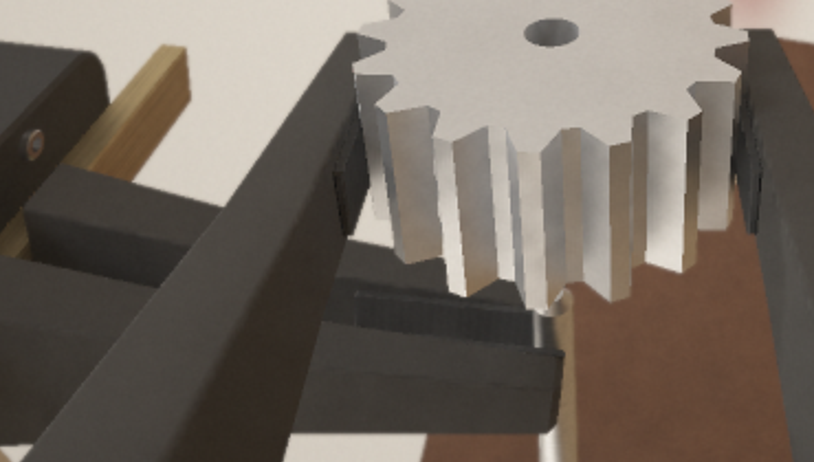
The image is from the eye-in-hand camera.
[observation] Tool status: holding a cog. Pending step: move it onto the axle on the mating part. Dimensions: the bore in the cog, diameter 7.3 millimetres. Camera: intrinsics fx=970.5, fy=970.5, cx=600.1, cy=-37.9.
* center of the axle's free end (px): x=552, y=293
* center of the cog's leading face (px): x=557, y=171
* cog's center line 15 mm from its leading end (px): x=553, y=80
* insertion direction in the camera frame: [0.01, 0.90, 0.44]
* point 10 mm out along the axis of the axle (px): x=550, y=242
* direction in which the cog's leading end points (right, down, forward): [0.01, 0.90, 0.44]
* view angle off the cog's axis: 52 degrees
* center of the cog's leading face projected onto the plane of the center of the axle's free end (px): x=561, y=301
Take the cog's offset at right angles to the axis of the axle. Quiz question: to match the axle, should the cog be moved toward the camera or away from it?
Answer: Away from it
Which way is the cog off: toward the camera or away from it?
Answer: Toward the camera, 2 mm.
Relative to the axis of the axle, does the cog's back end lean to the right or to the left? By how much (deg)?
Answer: 0 degrees
